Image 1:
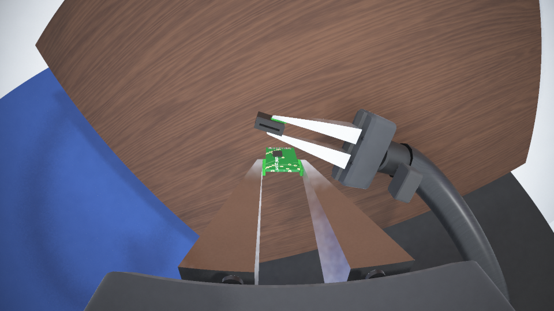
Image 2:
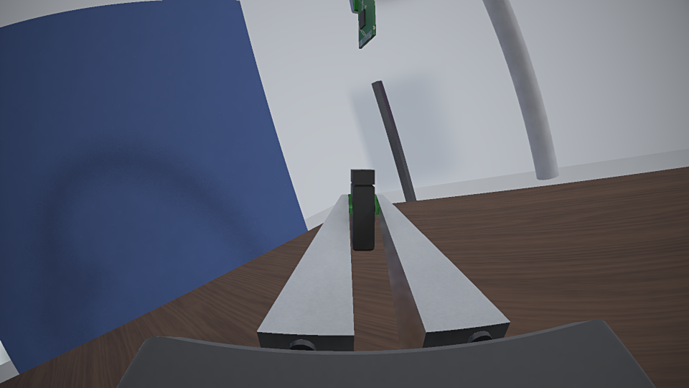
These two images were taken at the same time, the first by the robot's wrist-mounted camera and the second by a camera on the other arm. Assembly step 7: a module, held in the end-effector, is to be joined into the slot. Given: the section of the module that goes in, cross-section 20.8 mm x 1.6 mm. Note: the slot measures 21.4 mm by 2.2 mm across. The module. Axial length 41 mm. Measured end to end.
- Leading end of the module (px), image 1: (279, 148)
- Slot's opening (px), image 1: (269, 127)
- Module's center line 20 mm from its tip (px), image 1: (281, 157)
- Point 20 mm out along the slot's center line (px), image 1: (269, 132)
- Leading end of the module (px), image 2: (367, 42)
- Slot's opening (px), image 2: (361, 169)
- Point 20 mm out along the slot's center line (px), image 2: (361, 131)
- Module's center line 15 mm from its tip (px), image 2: (366, 17)
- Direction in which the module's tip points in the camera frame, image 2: [0.00, 1.00, 0.09]
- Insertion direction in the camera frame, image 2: [0.00, 1.00, 0.09]
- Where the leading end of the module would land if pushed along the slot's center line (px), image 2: (368, 169)
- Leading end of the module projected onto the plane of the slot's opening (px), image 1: (276, 126)
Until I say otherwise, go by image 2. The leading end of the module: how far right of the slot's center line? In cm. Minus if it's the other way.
0.3
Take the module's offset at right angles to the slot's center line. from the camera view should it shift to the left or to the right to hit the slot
to the left
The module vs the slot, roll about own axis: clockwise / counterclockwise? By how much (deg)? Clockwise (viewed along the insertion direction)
17° counterclockwise
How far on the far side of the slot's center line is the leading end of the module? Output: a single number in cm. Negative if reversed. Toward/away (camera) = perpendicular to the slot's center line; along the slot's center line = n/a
-0.7
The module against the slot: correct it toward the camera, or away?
away
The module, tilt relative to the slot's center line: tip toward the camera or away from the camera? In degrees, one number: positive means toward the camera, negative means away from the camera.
0
